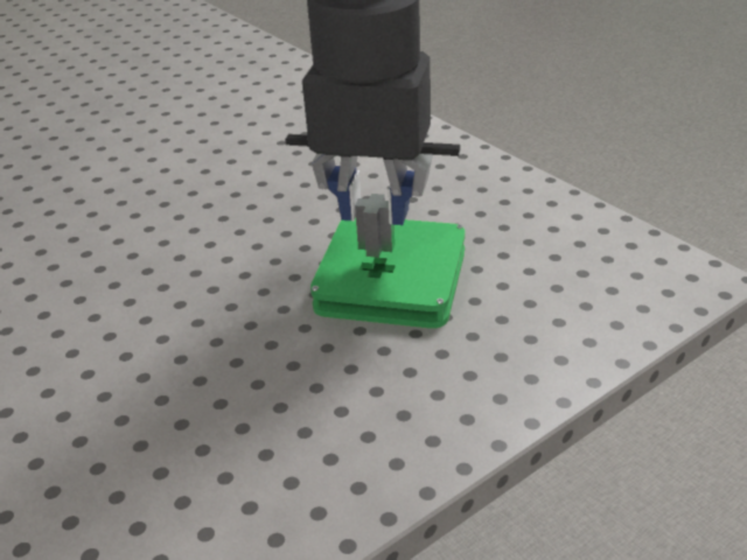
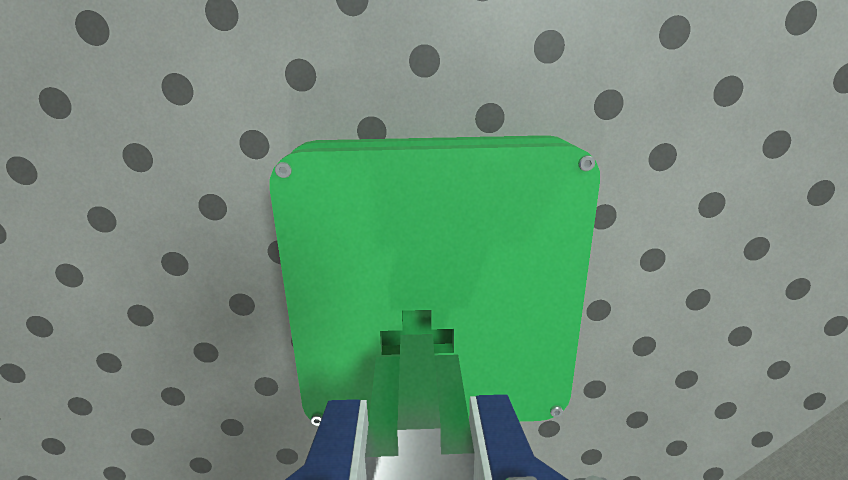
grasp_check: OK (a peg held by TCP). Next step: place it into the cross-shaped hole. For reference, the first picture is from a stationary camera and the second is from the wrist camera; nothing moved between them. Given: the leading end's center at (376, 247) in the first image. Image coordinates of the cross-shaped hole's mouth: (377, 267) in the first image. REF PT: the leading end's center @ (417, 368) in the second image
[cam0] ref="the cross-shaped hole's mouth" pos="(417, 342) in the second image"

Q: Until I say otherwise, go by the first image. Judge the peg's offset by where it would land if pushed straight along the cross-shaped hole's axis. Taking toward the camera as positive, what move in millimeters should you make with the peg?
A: 2 mm
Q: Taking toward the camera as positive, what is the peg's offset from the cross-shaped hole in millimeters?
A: -2 mm
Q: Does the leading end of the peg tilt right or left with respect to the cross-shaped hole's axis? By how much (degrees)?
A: 0.0°
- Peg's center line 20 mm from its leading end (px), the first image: (375, 225)
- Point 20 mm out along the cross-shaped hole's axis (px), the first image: (376, 246)
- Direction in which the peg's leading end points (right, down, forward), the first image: [0.05, 0.80, 0.60]
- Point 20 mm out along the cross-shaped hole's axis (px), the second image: (418, 376)
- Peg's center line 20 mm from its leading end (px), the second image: (418, 411)
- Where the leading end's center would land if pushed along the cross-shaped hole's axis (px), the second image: (416, 337)
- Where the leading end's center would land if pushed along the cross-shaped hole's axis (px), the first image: (377, 266)
